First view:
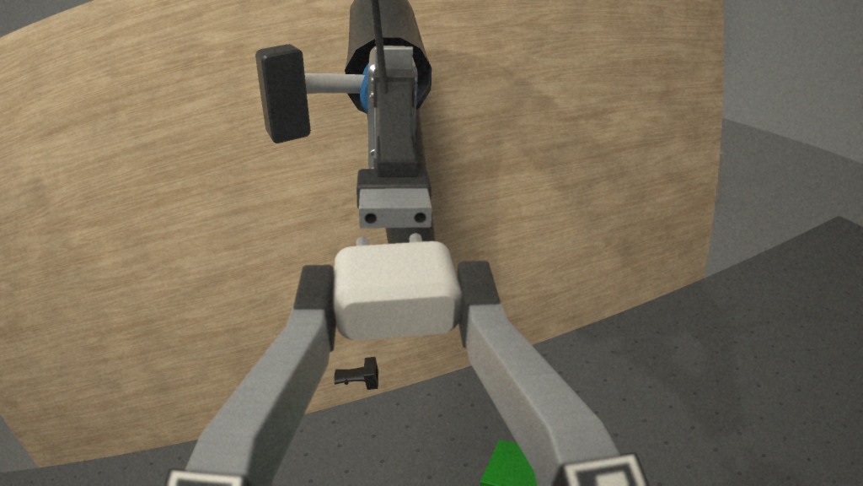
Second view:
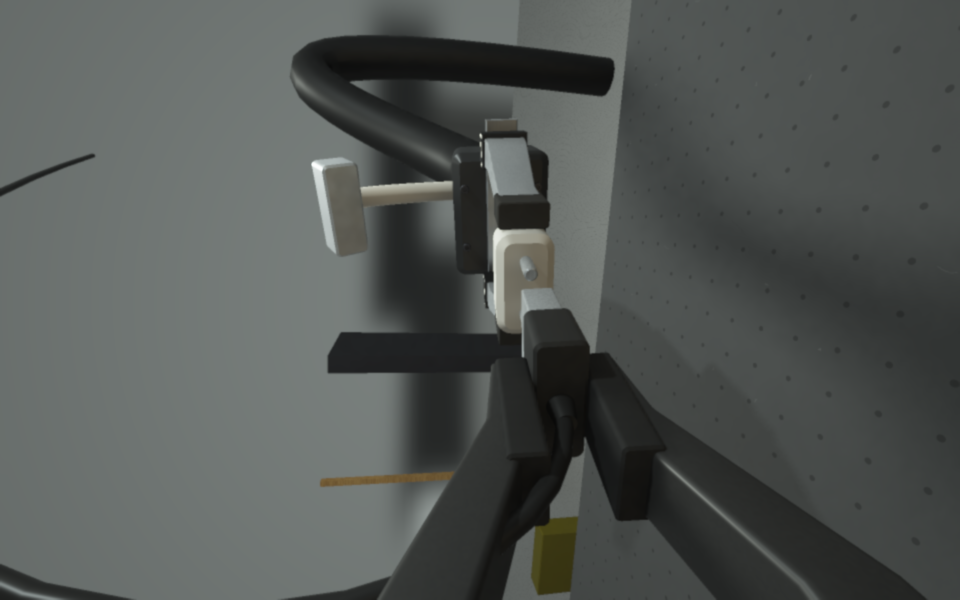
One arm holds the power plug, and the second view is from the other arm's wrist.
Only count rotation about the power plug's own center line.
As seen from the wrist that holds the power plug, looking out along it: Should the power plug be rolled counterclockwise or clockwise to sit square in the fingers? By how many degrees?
counterclockwise, 0.1°

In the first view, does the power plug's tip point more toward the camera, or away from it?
away
